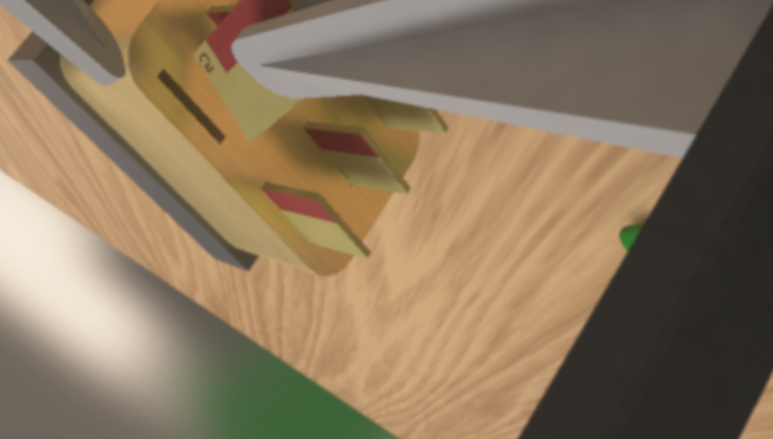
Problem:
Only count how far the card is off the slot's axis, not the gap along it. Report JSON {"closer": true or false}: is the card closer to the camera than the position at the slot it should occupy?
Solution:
{"closer": false}

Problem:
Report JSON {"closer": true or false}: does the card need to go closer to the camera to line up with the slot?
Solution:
{"closer": true}

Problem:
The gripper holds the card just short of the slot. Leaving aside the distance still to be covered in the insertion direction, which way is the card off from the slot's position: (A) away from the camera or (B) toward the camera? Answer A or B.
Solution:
A

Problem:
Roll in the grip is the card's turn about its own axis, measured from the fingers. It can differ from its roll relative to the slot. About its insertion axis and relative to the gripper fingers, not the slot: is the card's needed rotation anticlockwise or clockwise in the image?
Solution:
anticlockwise

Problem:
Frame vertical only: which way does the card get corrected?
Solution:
Toward the bottom

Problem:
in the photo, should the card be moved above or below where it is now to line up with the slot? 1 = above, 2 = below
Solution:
2

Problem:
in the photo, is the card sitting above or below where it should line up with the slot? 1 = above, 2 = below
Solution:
1

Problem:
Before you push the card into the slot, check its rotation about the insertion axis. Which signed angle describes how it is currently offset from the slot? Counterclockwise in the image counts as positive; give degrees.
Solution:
-29.4°

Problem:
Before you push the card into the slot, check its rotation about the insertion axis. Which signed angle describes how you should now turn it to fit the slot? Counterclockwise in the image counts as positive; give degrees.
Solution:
+29.4°

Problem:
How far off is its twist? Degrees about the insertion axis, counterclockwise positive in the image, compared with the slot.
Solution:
-29.4

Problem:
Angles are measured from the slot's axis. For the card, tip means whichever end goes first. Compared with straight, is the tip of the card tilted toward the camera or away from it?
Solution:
The tip is tilted 5.4° away from the camera.

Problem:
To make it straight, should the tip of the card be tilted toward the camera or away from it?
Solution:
The tip should be tilted 5.4° toward the camera.

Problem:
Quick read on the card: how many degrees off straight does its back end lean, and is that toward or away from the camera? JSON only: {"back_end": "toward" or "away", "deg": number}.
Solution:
{"back_end": "toward", "deg": 5.4}

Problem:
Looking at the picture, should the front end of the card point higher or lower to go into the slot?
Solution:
higher
